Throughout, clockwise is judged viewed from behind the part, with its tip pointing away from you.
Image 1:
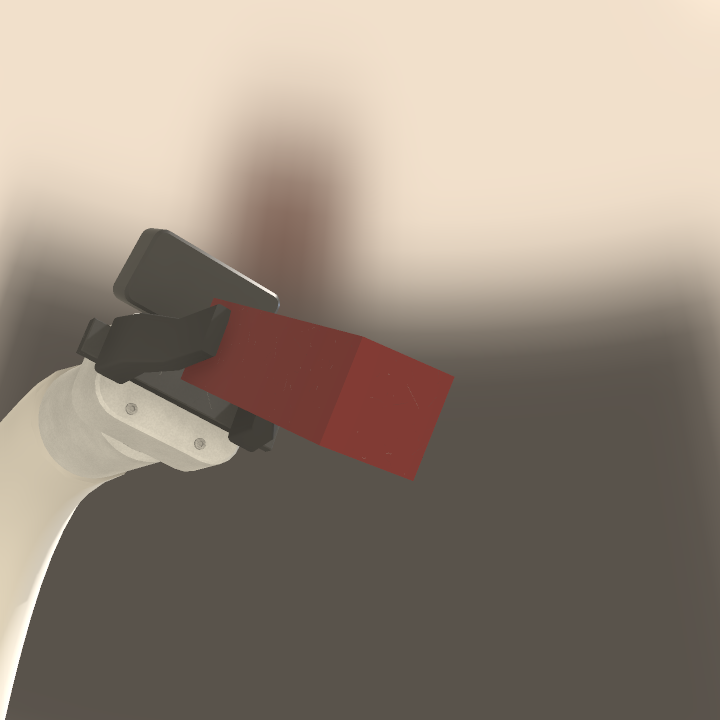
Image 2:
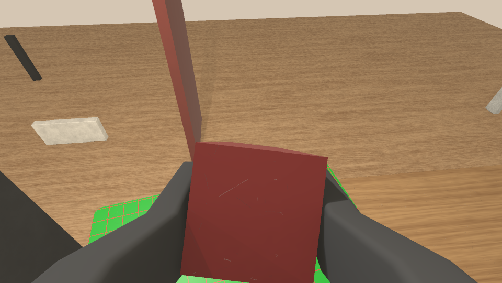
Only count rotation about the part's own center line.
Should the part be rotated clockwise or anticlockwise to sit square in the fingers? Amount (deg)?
7° anticlockwise
